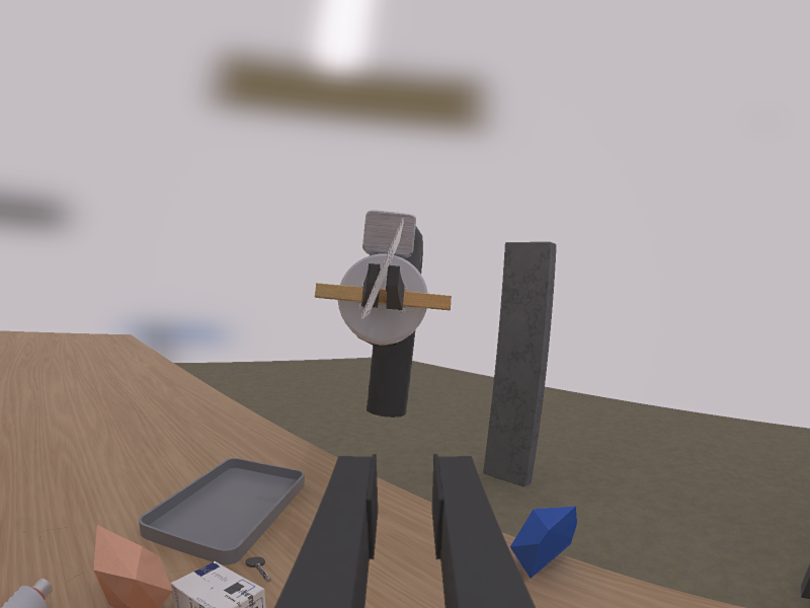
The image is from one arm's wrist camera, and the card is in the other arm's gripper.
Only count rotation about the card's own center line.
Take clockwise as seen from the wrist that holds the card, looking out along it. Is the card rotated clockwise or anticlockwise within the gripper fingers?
Anticlockwise
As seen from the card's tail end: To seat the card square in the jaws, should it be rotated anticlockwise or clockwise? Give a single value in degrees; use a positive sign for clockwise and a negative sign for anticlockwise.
17
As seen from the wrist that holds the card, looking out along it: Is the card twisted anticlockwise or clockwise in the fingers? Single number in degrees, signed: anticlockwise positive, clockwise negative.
17
